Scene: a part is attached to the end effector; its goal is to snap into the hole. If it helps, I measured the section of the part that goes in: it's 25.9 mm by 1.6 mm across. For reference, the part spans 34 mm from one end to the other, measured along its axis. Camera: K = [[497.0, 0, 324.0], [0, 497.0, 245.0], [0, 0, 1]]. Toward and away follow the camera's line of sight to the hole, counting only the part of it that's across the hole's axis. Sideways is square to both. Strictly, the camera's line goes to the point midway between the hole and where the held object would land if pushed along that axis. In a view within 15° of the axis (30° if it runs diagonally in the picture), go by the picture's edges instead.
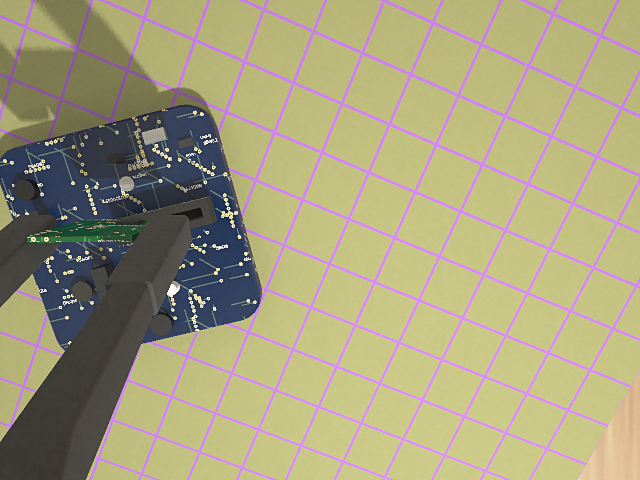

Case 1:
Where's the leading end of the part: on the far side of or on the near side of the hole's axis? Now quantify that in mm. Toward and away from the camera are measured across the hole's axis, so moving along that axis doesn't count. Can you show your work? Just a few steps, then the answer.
Leading end at [129, 221], hole at [161, 222]
Gap along the axis ≈ 7.4 mm
Pushed straight in, it lands at [137, 218]
Its miss has a component of 19.9 px to the far side
Scale that way ≈ 2.95 px/mm
Offset = 19.9 / 2.95 = 6.7 mm
Answer: 6.7 mm to the far side
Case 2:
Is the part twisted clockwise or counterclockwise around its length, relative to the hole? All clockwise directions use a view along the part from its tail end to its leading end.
clockwise
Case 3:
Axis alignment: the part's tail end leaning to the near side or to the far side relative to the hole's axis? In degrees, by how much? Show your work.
If it were straight, the part would be seen about 23° from end-on
It's seen about 21° from end-on
Its tail end leans 23 - 21 = 2° to the near side, so its leading end points to the far side
Answer: 2° to the near side
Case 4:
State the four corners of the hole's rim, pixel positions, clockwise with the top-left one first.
[119, 227], [200, 207], [203, 217], [123, 237]
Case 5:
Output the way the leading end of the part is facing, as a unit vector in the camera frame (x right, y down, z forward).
[-0.02, -0.18, 0.98]
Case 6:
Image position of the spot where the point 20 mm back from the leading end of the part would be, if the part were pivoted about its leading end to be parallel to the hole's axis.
[101, 231]
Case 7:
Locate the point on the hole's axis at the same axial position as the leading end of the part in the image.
[154, 225]
